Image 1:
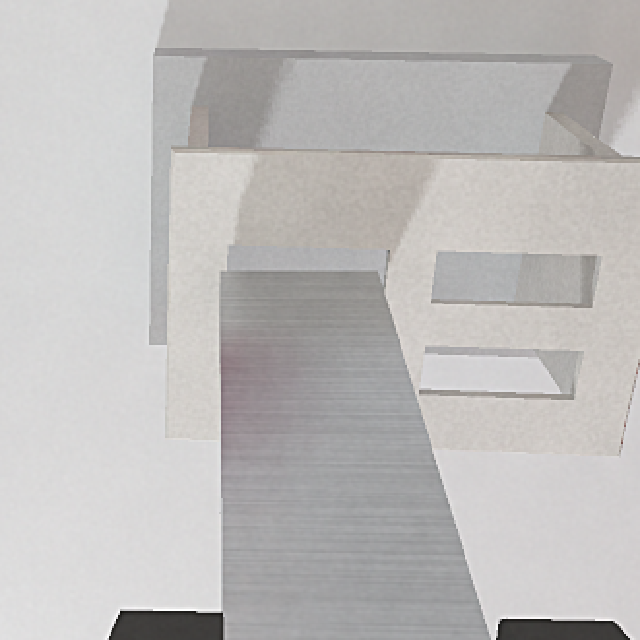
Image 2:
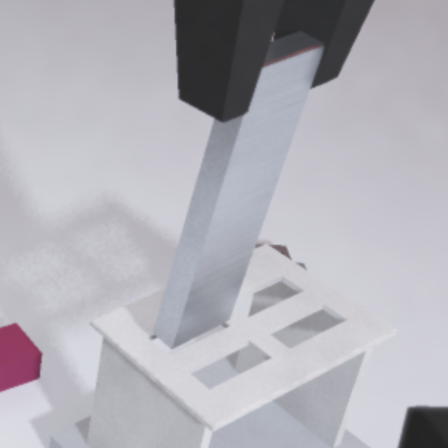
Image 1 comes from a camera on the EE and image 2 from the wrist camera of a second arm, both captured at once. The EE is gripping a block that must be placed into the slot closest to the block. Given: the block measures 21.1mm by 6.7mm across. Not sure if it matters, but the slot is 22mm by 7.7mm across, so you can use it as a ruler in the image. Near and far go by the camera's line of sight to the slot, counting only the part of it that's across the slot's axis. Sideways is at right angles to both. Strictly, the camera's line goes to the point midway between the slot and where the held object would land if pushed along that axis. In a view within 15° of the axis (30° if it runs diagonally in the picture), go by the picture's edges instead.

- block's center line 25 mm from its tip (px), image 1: (310, 384)
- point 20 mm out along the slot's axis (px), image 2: (201, 272)
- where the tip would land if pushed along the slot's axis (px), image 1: (295, 283)
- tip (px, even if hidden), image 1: (296, 290)

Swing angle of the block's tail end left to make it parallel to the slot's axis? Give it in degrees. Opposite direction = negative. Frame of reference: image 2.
4

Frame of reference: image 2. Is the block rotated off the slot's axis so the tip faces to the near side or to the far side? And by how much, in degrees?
far side, 3°
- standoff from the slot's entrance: 0.0031 m

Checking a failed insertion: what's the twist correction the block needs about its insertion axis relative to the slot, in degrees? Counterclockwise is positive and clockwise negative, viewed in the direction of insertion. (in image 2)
-2°

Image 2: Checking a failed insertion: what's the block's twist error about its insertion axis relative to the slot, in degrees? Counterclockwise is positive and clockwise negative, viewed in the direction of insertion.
2°

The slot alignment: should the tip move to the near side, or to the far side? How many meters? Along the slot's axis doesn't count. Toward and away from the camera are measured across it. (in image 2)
far side, 0.0020 m

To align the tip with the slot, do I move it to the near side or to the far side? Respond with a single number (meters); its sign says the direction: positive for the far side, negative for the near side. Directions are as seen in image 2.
0.0020
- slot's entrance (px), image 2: (189, 331)
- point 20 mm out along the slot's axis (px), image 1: (318, 330)
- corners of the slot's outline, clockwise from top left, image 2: (147, 337), (208, 309), (230, 325), (168, 355)
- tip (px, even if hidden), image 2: (191, 327)
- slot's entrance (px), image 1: (306, 274)
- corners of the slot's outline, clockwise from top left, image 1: (227, 245), (389, 249), (383, 302), (225, 297)
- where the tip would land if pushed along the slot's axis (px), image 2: (189, 336)
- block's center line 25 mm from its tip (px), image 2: (213, 256)

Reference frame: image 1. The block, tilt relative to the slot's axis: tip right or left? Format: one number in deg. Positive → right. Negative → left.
1
